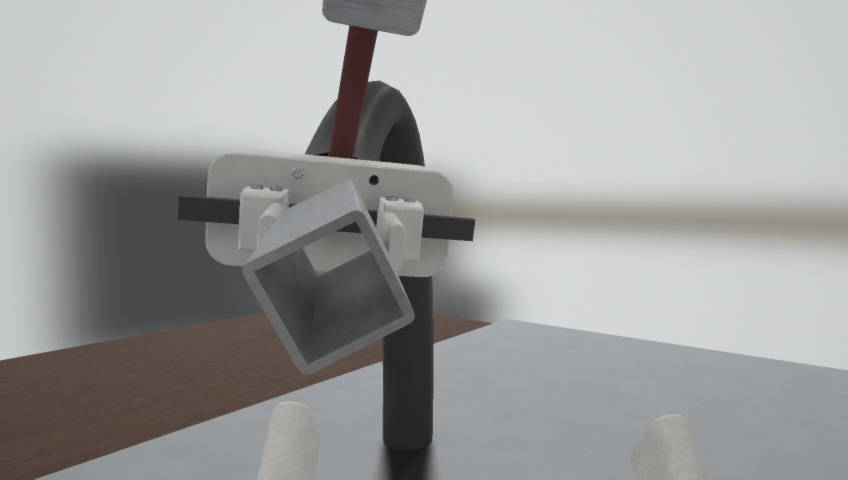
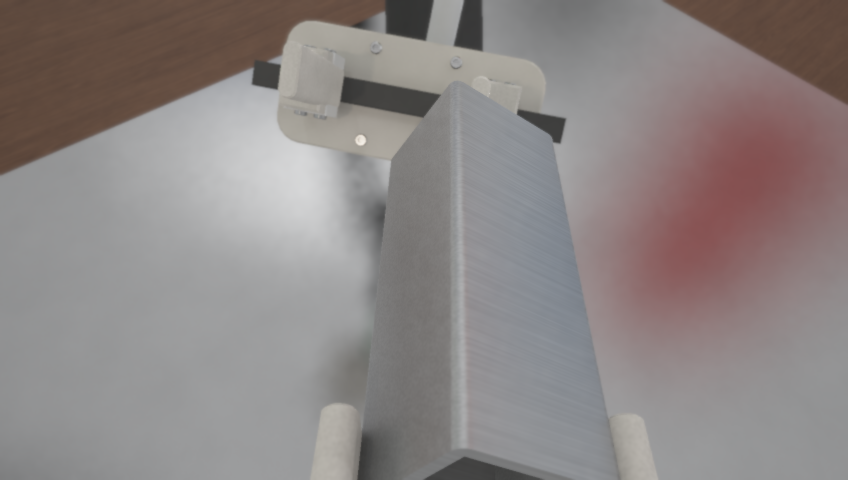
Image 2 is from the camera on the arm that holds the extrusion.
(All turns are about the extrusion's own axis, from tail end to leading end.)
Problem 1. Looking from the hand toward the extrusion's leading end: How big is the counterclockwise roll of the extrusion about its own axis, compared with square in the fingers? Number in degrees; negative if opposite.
-31
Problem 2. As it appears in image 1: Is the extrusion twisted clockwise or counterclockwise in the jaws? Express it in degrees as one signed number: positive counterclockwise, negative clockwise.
31
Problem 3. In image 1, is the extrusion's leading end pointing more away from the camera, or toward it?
toward
